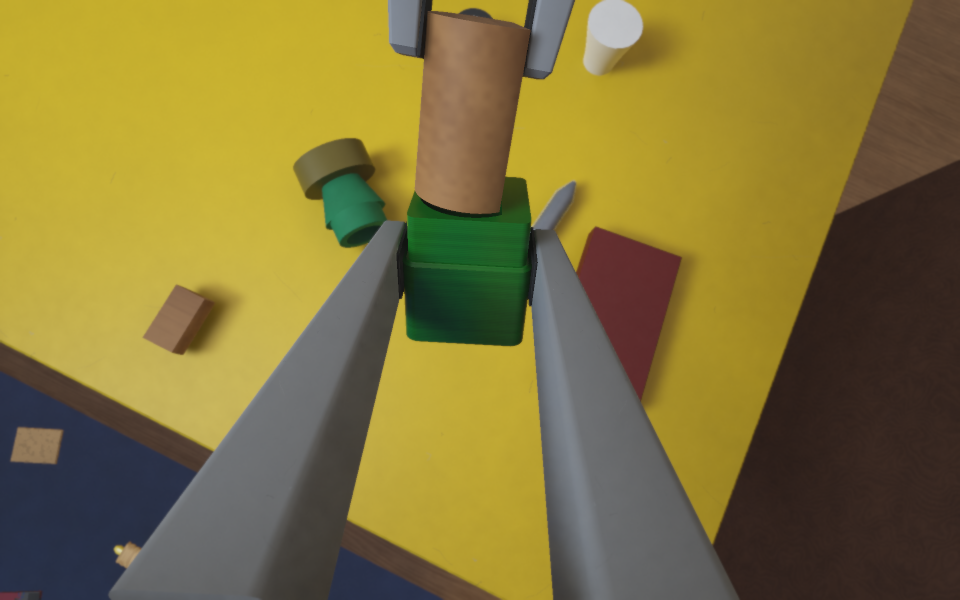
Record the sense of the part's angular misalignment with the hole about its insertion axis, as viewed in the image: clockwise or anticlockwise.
anticlockwise
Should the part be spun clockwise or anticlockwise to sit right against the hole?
clockwise
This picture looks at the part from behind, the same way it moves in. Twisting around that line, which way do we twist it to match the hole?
Clockwise.
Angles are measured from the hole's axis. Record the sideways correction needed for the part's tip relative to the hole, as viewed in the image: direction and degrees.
Right, 5.2°
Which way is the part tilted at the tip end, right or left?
Left
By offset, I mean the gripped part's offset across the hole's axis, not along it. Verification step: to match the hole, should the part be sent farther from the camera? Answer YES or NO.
YES
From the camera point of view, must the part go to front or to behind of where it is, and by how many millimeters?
To behind, 1.6 mm
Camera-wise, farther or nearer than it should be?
Nearer
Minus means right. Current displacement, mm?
1.6 mm
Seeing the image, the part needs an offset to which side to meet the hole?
The right
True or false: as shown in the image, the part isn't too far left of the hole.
False
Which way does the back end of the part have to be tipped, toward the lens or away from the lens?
Toward the lens
